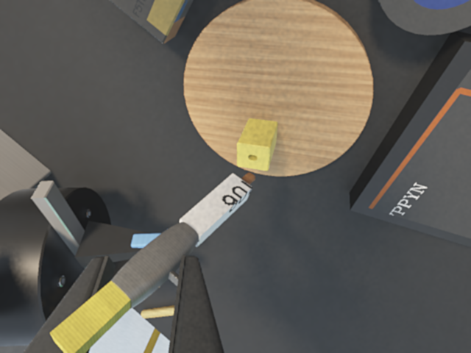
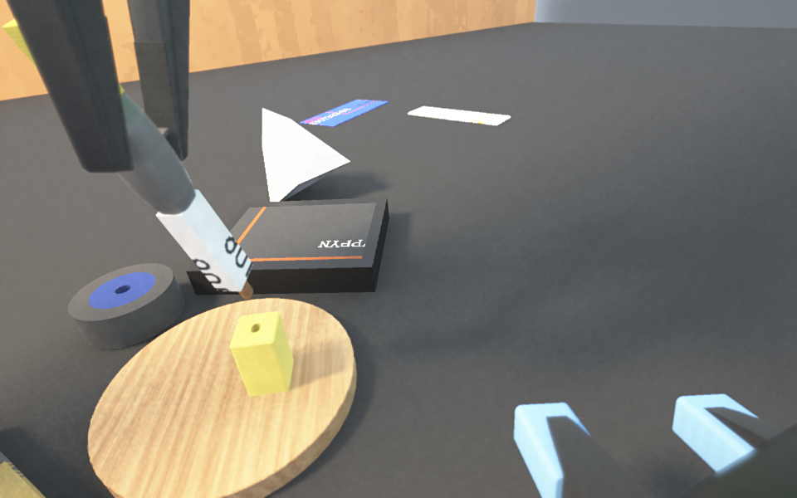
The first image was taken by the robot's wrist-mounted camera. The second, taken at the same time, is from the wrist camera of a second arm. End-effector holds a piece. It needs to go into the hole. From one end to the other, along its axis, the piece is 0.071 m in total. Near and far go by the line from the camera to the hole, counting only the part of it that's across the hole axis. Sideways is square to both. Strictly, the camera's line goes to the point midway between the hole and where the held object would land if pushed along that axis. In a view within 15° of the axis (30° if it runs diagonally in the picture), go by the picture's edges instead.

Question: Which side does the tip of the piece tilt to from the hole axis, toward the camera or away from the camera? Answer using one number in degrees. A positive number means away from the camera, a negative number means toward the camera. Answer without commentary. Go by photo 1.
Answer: 2
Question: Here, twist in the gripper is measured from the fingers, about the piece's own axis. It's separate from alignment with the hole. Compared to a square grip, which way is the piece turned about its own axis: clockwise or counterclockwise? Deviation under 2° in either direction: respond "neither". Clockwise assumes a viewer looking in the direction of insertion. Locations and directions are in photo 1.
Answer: clockwise
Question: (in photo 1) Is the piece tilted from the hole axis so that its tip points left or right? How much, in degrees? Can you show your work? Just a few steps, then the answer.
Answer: Tip at (251,176)
50 mm back along its center line: (146,271)
If it were straight, that would be at (204,310)
The difference has a component of 68.2 px left
At about 4.16 px/mm, that's 68.2 / 4.16 = 16.4 mm
Its tail end leans asin(16.4 / 50) = 19° that way, so its tip points right
So: 19° right
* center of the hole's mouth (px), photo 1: (252,157)
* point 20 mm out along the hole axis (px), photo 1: (239,192)
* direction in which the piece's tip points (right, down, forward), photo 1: [0.56, -0.46, 0.69]
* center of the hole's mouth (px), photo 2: (255,327)
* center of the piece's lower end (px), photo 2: (248,293)
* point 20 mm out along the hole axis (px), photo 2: (235,268)
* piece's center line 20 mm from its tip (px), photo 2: (212,246)
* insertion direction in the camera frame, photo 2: [0.08, 0.85, 0.53]
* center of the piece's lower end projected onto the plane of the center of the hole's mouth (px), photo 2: (258,323)
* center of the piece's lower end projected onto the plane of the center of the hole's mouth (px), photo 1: (257,159)
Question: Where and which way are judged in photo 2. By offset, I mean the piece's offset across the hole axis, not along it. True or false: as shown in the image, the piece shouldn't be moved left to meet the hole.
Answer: False
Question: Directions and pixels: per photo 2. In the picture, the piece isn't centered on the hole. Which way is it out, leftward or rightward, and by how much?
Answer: Rightward, 1.0 mm
